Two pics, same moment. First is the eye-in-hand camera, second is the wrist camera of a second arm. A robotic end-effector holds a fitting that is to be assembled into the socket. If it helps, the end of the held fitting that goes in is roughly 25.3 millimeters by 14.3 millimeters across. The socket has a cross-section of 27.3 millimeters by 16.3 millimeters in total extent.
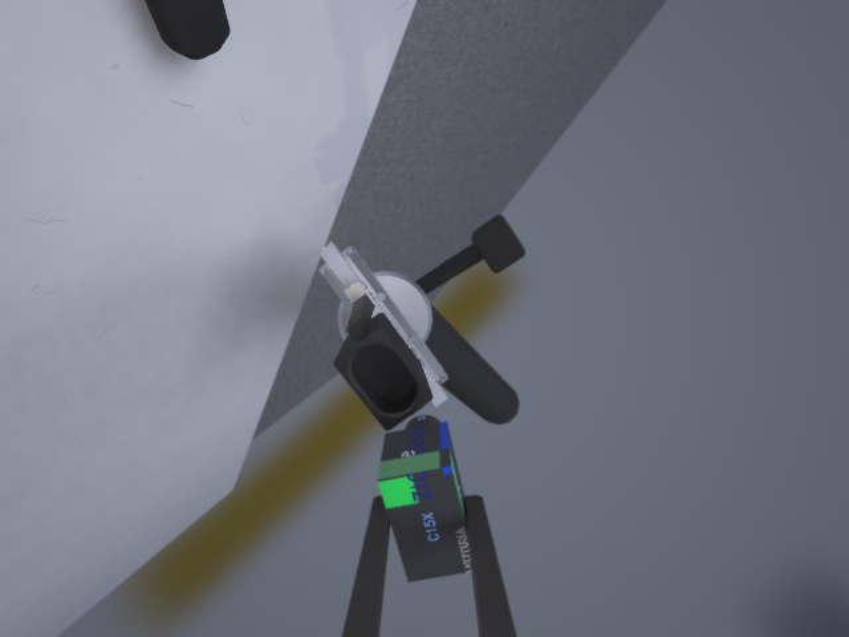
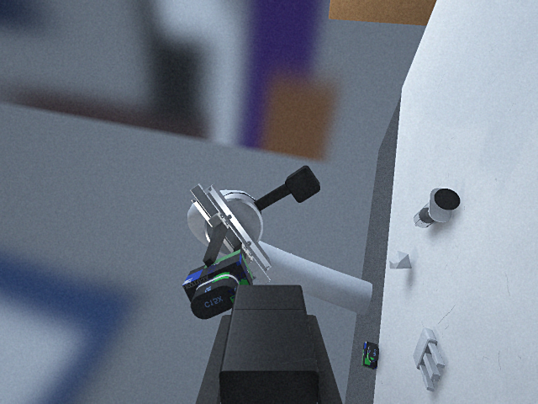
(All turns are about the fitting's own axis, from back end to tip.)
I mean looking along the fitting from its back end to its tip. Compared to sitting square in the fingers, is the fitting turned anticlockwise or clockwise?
anticlockwise
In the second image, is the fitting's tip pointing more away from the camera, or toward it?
toward
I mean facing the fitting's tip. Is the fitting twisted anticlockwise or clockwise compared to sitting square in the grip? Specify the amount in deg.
12 deg clockwise
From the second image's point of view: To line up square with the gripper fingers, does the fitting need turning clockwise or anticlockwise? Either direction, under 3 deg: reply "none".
anticlockwise
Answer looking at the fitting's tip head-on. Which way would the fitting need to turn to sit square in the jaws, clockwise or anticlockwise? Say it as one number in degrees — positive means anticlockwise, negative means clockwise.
12
